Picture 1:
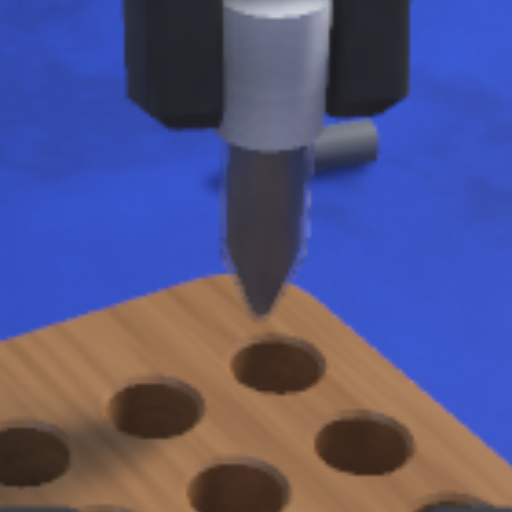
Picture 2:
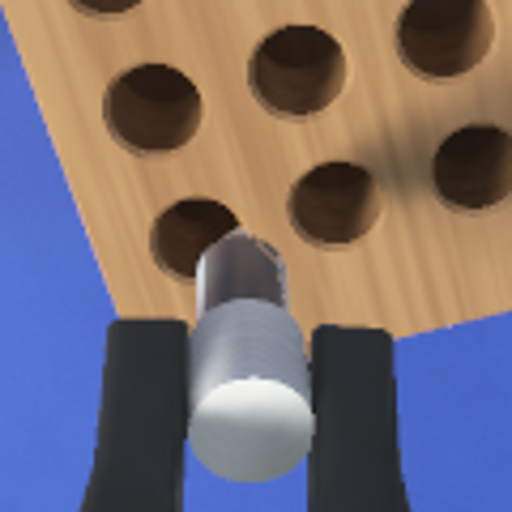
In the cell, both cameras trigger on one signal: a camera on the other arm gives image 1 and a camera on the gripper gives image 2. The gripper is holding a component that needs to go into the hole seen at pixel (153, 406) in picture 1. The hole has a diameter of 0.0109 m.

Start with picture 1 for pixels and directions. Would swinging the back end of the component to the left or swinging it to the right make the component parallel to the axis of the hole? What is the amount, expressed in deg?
right, 2.2°
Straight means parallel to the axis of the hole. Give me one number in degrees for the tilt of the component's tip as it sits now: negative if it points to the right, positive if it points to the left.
-2.2°
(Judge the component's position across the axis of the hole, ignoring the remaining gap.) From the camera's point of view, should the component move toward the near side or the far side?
Toward the near side.
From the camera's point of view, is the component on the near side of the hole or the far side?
The far side.
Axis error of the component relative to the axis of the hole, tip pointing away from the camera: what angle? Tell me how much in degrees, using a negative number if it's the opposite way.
-1.0
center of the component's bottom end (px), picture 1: (260, 316)
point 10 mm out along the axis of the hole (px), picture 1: (156, 335)
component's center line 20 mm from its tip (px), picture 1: (266, 158)
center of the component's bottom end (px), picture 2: (239, 238)
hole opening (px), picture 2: (337, 205)
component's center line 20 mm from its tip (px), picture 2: (245, 328)
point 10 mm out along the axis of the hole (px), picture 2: (342, 242)
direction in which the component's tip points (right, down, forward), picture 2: [-0.08, -0.54, 0.84]
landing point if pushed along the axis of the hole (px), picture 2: (238, 196)
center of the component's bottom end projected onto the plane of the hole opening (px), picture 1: (253, 398)
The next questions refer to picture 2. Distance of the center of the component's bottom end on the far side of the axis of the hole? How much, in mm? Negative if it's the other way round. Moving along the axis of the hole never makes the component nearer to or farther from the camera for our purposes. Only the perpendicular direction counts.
-2
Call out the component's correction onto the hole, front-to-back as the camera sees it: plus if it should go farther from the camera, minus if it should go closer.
+2 mm
